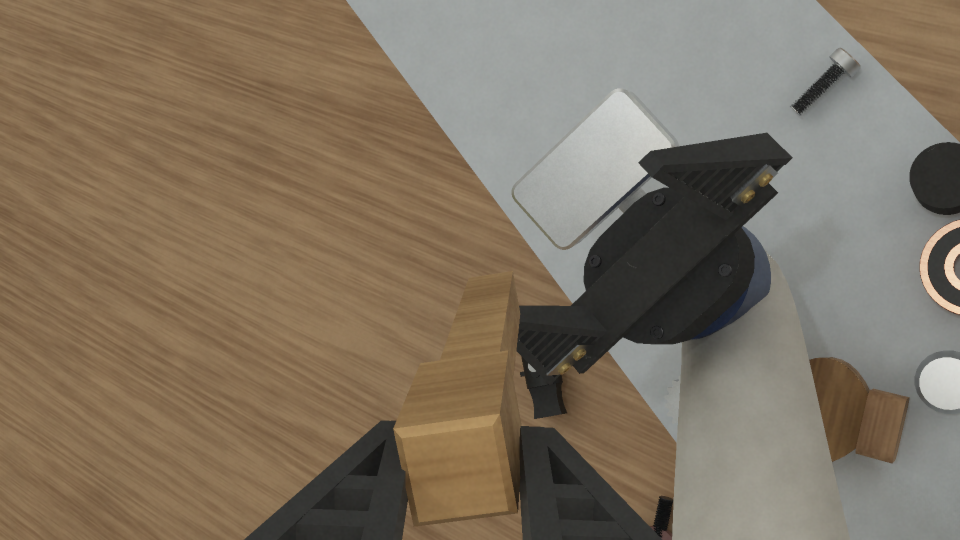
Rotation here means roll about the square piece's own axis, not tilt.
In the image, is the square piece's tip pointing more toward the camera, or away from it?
Away

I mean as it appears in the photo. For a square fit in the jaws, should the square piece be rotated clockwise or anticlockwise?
Clockwise

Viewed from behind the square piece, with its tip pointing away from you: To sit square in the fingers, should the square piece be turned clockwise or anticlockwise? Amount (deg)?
Clockwise, 13°
